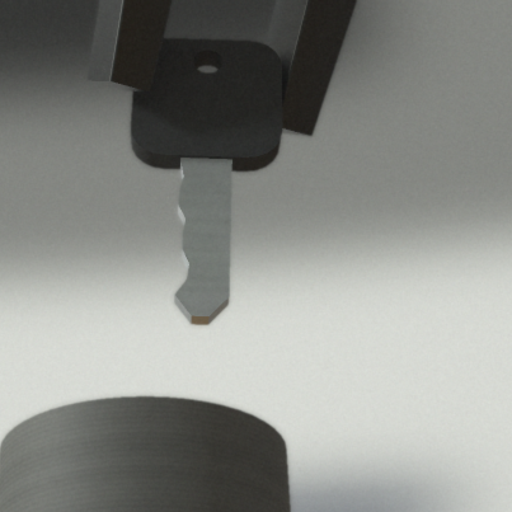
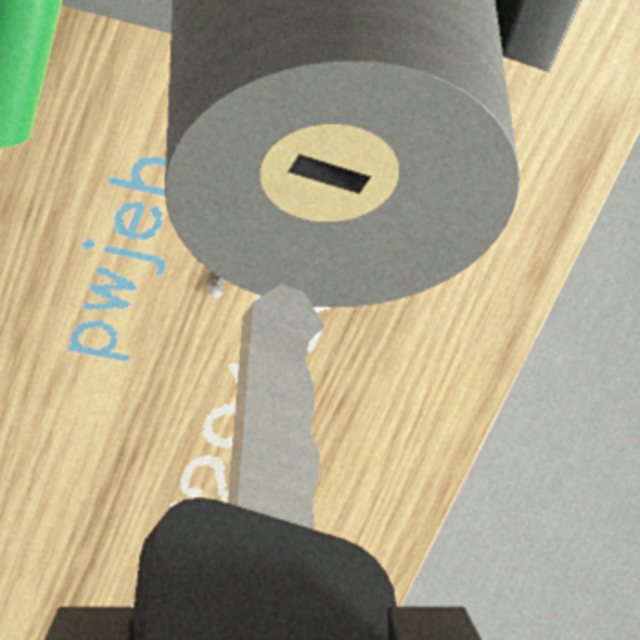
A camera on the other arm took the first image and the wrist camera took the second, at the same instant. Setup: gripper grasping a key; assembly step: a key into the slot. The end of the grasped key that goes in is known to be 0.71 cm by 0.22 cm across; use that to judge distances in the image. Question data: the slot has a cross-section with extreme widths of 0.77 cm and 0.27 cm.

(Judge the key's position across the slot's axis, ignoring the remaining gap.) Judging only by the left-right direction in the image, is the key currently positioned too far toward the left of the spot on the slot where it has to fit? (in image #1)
No
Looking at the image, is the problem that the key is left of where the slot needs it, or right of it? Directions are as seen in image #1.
It's right of it.
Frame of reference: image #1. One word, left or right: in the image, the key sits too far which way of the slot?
right
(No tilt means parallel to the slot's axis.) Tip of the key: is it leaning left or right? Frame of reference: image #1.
Left.
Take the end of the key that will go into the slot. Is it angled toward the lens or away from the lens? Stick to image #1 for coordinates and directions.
Toward the lens
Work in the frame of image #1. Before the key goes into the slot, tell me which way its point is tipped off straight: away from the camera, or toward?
Toward
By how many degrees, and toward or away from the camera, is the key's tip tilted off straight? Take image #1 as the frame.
2 degrees, toward the camera.
